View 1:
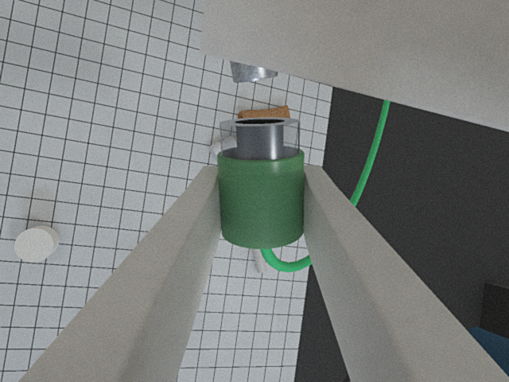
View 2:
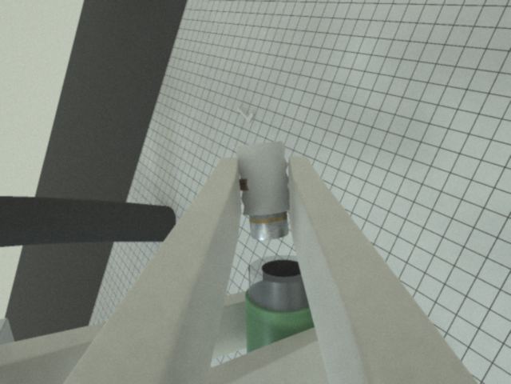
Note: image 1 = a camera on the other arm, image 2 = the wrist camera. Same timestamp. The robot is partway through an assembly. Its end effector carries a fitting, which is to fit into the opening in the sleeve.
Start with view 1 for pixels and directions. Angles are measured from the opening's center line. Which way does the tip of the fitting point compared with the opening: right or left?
Right
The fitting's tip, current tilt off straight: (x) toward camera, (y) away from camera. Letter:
y
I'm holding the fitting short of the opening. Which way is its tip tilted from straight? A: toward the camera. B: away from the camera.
B
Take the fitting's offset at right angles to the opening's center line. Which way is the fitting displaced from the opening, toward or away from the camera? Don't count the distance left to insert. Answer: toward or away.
toward
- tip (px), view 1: (255, 79)
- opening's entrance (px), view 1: (259, 121)
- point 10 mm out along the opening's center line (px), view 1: (258, 89)
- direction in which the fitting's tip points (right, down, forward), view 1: [0.15, 0.93, 0.33]
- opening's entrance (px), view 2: (283, 267)
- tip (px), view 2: (270, 235)
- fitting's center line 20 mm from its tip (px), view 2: (264, 181)
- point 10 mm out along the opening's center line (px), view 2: (283, 242)
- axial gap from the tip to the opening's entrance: 13 mm
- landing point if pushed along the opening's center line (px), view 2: (270, 269)
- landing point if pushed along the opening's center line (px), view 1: (257, 123)
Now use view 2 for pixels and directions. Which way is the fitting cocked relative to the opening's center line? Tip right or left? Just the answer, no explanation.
right
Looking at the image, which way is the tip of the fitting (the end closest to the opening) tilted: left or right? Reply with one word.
right
